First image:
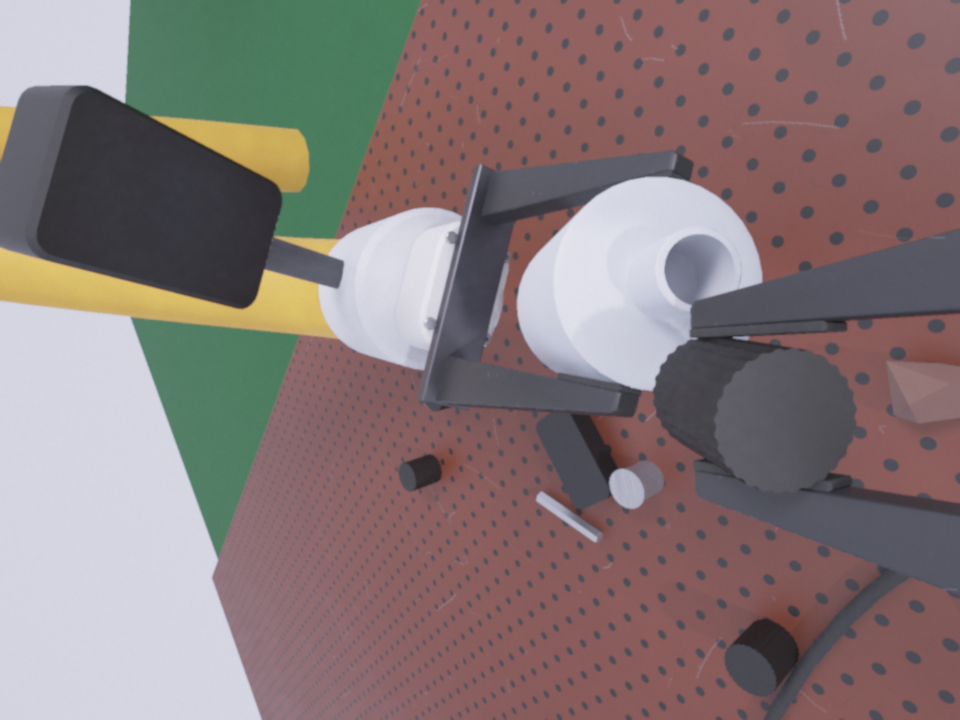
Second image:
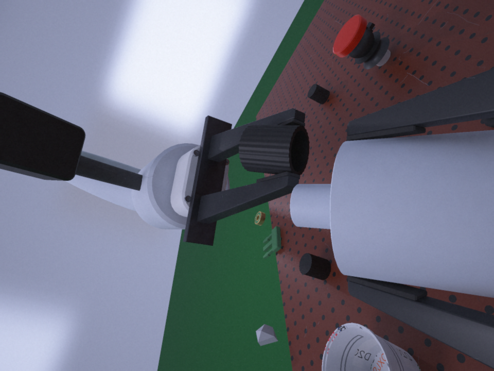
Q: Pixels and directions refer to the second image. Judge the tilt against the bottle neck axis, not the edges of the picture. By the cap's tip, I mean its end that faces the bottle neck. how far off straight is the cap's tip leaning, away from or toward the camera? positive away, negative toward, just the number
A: -2°

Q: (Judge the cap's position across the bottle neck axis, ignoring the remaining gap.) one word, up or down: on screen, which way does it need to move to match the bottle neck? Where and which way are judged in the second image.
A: down

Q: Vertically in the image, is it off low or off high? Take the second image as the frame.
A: High

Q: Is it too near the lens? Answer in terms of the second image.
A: No

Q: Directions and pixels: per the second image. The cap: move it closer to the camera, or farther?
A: Closer

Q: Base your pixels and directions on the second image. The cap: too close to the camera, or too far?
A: Too far

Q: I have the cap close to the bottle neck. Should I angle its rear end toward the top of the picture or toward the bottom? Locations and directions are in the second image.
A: Bottom
